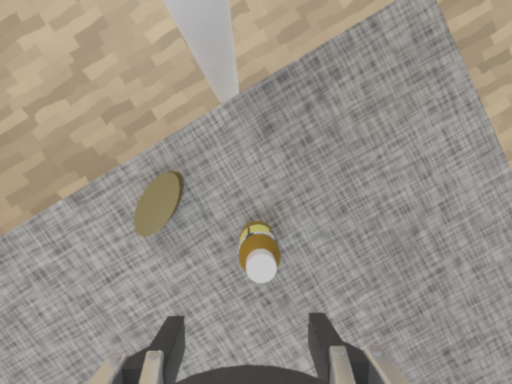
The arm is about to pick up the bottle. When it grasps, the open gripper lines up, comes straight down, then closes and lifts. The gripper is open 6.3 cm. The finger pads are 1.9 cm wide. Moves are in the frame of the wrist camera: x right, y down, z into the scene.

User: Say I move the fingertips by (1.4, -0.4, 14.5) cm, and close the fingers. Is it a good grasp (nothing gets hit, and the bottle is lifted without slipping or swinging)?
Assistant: Yes.

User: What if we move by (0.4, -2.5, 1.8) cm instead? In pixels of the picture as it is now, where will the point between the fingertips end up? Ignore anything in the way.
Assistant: (255, 272)

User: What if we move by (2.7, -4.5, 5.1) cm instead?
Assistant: (288, 230)

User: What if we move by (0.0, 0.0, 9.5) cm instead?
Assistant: (250, 278)

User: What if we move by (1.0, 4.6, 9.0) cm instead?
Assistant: (262, 336)

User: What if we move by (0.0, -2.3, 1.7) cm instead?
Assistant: (247, 276)

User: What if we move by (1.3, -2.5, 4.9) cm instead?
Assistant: (268, 260)

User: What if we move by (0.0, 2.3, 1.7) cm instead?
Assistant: (247, 357)

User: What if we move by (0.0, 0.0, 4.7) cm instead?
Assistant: (249, 298)
